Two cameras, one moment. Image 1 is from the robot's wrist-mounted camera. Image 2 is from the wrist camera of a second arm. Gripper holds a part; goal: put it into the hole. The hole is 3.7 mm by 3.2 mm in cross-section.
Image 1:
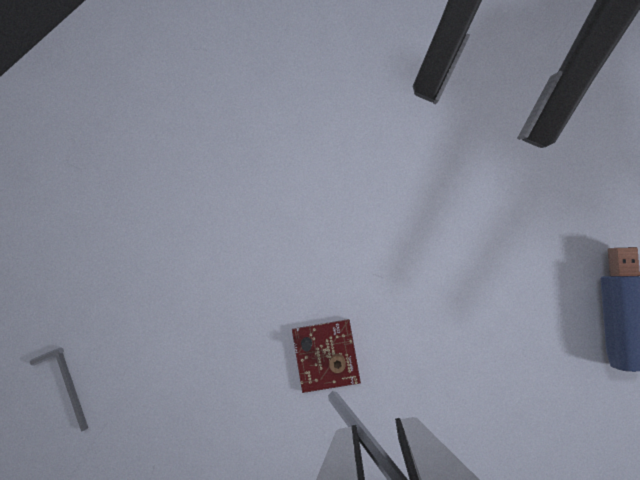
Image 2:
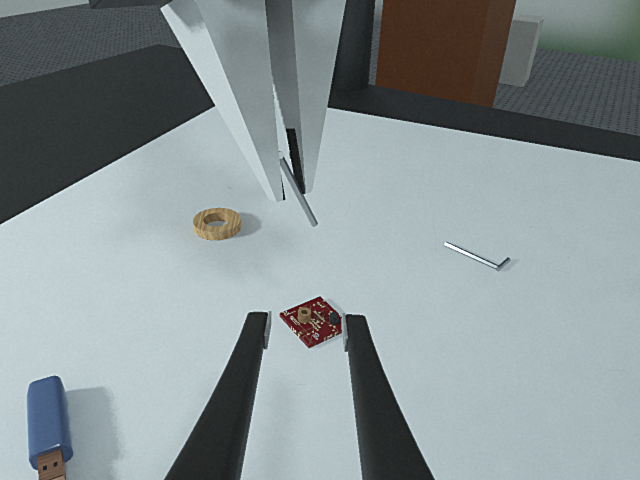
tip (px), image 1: (332, 395)
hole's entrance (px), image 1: (337, 364)
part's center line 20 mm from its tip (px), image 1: (366, 440)
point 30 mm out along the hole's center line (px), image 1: (337, 388)
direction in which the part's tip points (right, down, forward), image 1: [-0.35, -0.10, 0.93]
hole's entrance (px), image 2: (304, 311)
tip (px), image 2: (315, 224)
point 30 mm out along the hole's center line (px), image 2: (305, 264)
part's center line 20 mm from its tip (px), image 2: (296, 188)
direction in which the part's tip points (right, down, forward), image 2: [0.39, 0.76, 0.52]
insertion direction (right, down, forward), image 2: [-0.04, 0.84, 0.55]
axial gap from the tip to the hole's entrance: 55 mm
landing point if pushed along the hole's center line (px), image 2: (311, 318)
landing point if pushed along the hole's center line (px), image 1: (334, 349)
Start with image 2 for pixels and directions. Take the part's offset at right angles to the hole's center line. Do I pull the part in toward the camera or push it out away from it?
Push it out away from the camera, 5 mm.
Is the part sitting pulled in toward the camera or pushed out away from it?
Pulled in toward the camera, 5 mm.
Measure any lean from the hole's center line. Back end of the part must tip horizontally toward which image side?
Right
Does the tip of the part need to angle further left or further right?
Further left
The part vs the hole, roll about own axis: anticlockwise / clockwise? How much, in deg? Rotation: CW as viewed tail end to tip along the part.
Unclear from this view: probably between 26 degrees clockwise and 5 degrees anticlockwise. A closer look or another angle would help.
